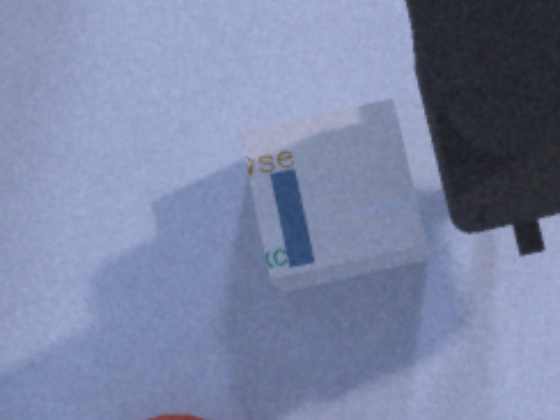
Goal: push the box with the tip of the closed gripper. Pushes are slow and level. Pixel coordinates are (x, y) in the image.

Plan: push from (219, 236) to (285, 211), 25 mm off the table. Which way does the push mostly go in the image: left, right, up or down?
right

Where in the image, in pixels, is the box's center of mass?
(335, 197)

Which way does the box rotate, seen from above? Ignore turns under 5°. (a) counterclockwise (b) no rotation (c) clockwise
b
